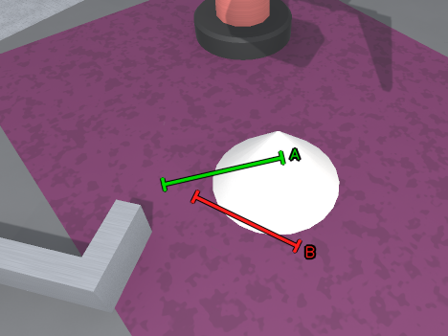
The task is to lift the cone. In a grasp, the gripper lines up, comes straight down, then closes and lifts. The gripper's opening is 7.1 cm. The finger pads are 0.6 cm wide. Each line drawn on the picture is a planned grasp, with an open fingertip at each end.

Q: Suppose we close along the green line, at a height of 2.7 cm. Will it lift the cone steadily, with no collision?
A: No.
